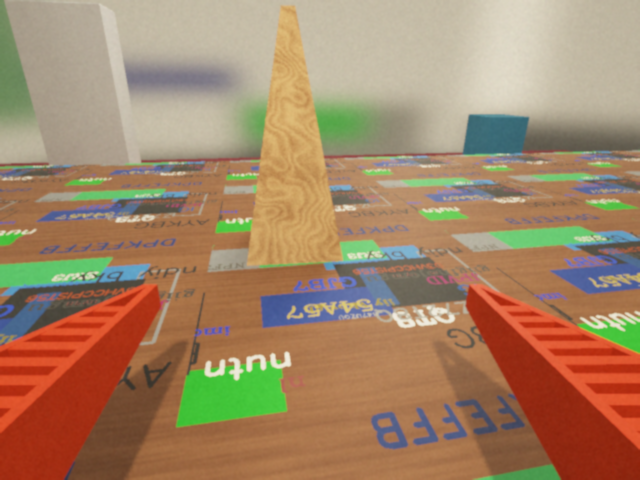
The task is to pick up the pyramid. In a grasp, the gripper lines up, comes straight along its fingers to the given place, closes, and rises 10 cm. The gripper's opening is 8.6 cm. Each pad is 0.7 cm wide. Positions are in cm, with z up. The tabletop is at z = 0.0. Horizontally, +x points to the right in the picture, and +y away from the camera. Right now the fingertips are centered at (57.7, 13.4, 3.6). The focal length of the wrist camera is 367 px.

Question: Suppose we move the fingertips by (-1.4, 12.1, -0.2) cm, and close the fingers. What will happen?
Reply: It's held firmly, and lifts cleanly.
